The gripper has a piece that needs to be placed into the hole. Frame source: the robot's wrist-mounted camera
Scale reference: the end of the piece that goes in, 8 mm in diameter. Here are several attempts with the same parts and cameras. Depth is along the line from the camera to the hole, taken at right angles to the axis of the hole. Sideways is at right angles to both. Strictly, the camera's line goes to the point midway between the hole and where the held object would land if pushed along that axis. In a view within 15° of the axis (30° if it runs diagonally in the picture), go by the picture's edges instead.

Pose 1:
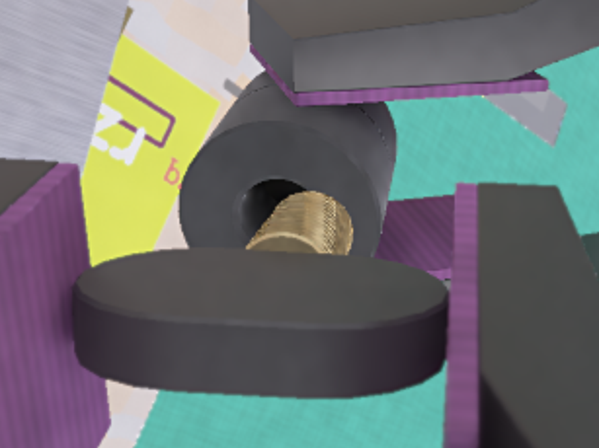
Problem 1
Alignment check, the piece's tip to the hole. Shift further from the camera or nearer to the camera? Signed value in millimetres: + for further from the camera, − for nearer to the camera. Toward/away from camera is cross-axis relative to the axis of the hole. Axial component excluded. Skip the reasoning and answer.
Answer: 3.5
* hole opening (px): (279, 219)
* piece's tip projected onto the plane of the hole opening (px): (321, 202)

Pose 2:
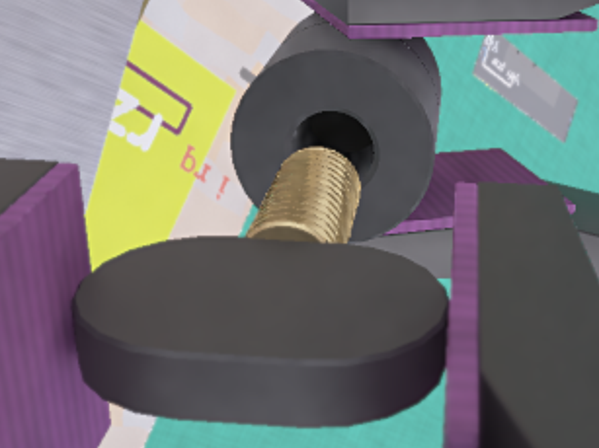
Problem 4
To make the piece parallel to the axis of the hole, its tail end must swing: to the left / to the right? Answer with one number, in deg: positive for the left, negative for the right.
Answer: 0
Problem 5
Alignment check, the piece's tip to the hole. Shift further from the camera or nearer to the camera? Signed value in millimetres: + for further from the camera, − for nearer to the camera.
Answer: 0.0
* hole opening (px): (331, 152)
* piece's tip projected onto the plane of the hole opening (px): (331, 152)

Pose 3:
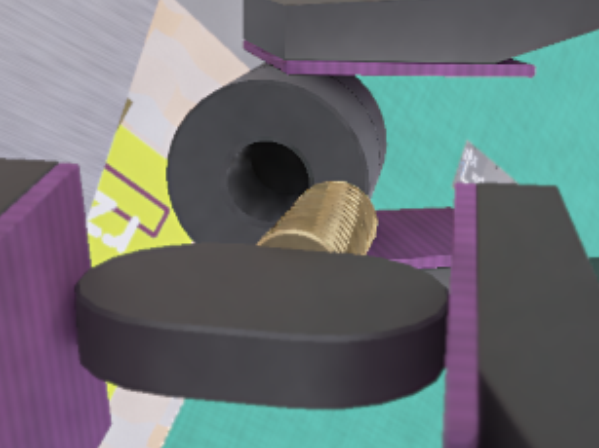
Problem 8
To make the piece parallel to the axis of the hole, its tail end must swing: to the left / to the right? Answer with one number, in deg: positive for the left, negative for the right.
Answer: -4
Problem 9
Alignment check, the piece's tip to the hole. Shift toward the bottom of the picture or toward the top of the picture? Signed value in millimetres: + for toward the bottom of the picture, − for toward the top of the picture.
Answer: -1.6
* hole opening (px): (266, 183)
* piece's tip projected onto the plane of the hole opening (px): (346, 199)

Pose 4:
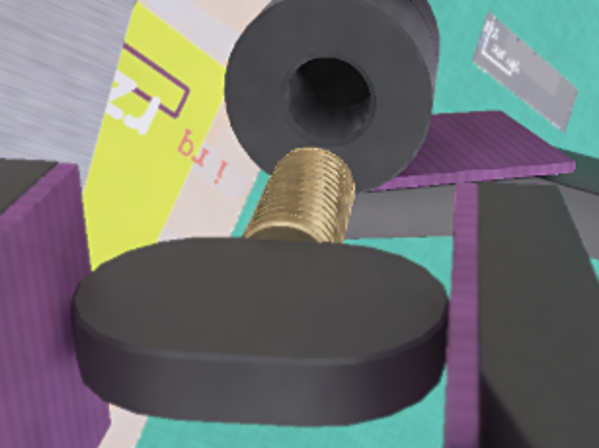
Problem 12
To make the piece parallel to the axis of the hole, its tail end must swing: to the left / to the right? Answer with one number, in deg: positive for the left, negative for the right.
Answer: 1
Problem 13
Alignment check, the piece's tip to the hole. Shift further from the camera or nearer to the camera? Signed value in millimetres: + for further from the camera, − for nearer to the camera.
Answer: -5.0
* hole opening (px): (327, 100)
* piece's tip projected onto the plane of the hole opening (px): (326, 152)

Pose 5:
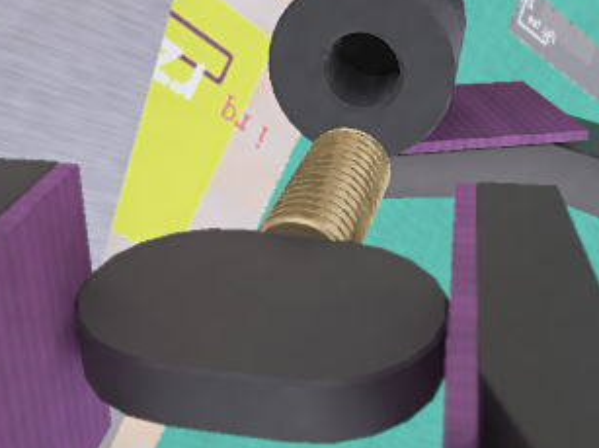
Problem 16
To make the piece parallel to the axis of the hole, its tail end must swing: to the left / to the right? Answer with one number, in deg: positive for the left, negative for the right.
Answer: -2
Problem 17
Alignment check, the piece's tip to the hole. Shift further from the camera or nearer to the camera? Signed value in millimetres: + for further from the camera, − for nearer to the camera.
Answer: -1.3
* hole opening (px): (360, 72)
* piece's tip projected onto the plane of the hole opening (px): (379, 93)

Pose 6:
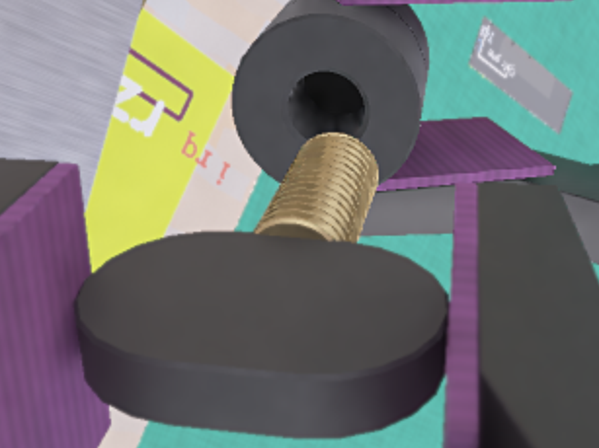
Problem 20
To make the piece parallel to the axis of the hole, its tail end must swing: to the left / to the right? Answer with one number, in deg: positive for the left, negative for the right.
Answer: -2
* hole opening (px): (325, 110)
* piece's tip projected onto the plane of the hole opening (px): (358, 111)

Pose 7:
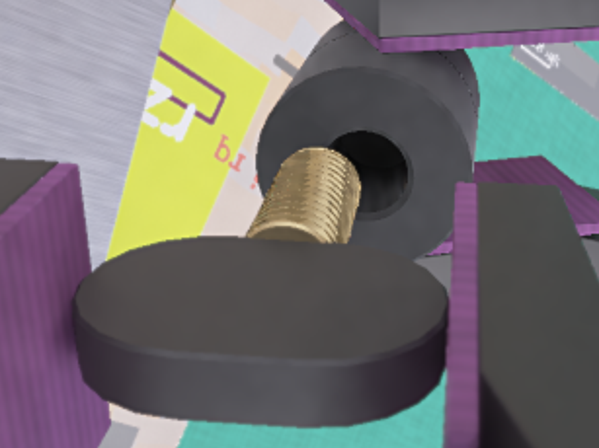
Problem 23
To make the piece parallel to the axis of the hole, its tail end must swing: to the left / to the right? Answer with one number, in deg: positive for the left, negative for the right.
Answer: 1
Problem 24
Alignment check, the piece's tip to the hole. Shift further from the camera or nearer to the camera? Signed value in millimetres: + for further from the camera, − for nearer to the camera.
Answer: -1.5
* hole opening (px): (363, 175)
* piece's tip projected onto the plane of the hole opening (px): (323, 174)

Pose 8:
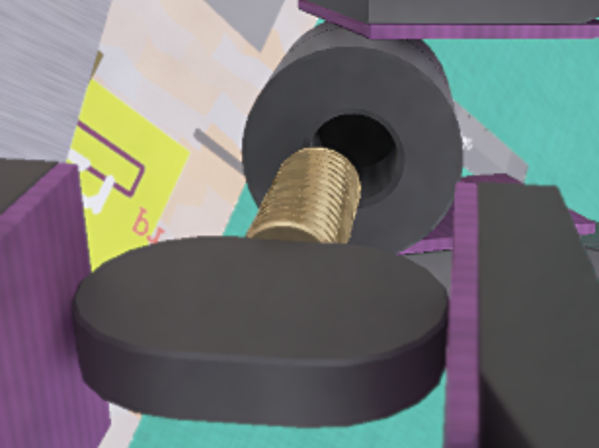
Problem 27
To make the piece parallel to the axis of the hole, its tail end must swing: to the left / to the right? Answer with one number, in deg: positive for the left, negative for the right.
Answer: -3
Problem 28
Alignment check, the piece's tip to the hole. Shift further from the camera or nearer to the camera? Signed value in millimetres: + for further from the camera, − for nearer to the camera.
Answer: -2.8
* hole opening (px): (352, 159)
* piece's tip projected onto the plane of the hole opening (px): (320, 181)
